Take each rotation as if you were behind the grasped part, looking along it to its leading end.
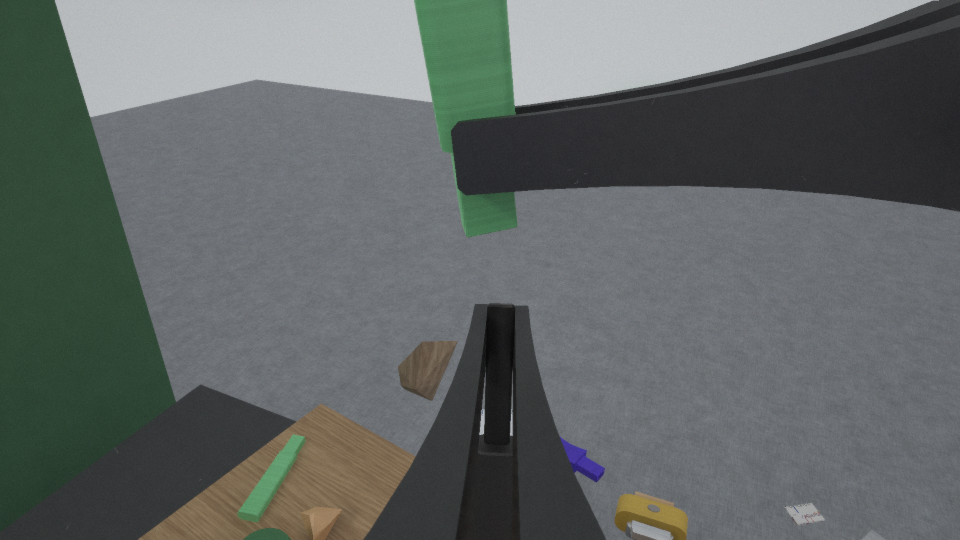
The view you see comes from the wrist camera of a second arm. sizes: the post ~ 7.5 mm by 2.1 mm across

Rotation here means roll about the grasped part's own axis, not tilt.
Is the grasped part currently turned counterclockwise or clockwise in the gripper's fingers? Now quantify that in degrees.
counterclockwise, 13°

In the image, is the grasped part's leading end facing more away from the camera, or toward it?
away
